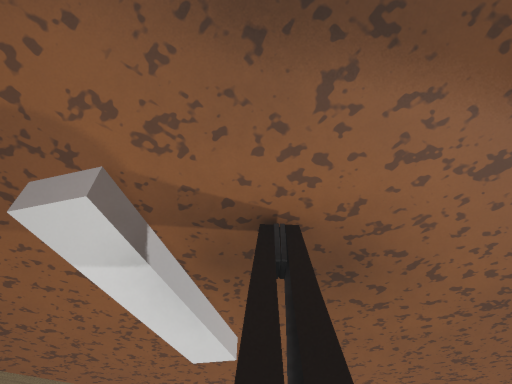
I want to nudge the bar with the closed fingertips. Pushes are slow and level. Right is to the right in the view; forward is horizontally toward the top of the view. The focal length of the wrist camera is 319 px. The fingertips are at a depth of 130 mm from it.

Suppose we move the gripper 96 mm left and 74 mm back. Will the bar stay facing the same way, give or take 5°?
No.
